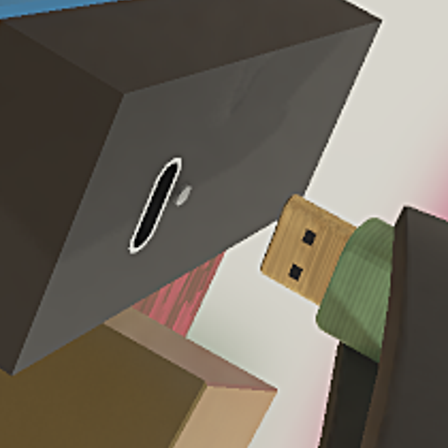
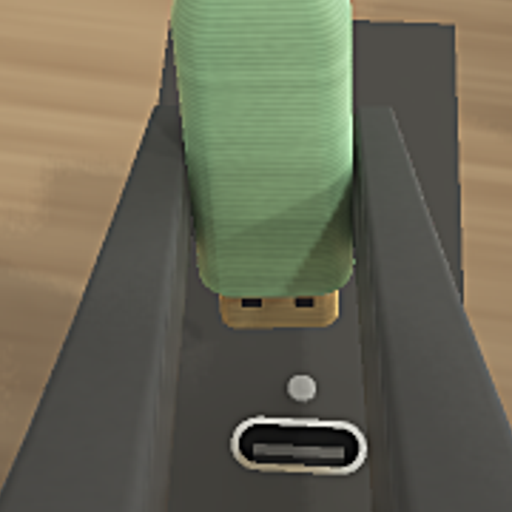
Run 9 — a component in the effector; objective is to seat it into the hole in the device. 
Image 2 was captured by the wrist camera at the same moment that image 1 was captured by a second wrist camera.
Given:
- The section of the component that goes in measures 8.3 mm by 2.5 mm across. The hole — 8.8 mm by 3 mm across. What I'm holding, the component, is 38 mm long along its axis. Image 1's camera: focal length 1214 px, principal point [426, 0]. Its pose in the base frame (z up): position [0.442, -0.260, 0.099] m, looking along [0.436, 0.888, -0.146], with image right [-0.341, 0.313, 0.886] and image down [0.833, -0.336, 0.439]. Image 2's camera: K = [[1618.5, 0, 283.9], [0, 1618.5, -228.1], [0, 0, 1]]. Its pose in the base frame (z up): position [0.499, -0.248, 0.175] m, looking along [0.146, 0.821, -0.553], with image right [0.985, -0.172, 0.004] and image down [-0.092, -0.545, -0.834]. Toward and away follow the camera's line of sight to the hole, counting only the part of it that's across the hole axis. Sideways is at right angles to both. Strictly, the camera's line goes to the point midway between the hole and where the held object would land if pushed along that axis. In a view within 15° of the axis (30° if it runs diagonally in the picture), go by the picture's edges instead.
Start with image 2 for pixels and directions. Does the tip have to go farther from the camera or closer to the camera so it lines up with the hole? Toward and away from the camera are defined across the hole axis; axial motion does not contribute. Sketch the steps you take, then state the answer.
Image 2: tip at [279, 313], hole at [299, 445]
Image 1: tip at [276, 232], hole at [155, 205]
Let g be the gap along the axis, d the offset away from image 2's camera, and s the offset to the right in image 2
s ≈ -1.4 mm
In image 2 it looks 8.6 mm out along the axis: 0.46 g + 0.89 d + 0.01 s = 8.6
In image 1 it looks 10.4 mm out along the axis: 0.93 g + 0.3 d + 0.19 s = 10.4
Solving: g = 10.0 mm, d = 4.5 mm
Answer: Closer
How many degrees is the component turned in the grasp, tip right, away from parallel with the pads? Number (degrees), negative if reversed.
2
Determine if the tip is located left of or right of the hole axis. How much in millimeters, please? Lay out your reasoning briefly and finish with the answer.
Tip at [279, 313], hole at [299, 445]
Gap along the axis ≈ 10.0 mm
Pushed straight in, it lands at [280, 387]
Its miss has a component of 18.6 px left
Scale that way ≈ 13.57 px/mm
Offset = 18.6 / 13.57 = 1.4 mm
Answer: Left, 1.4 mm
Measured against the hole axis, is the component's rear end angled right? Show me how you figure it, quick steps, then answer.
Tip at [279, 313]
30 mm back along its center line: [262, 26]
If it were straight, that would be at [277, 33]
The difference has a component of 15.4 px left
At about 16.95 px/mm, that's 15.4 / 16.95 = 0.9 mm
Its rear end leans asin(0.9 / 30) = 2° that way, so its tip points right
Answer: No
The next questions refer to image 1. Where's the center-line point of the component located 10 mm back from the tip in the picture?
[372, 286]
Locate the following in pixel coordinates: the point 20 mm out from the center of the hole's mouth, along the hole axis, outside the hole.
[344, 322]
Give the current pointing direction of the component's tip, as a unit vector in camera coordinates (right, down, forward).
[-0.87, -0.42, 0.24]
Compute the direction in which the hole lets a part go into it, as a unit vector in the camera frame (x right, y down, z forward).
[-0.85, -0.45, 0.25]
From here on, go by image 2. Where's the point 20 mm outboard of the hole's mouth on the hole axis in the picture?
[300, 291]
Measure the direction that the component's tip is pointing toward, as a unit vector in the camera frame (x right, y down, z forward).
[0.03, 0.78, 0.63]
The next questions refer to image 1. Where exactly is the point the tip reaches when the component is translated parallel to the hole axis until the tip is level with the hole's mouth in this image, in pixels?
[187, 178]
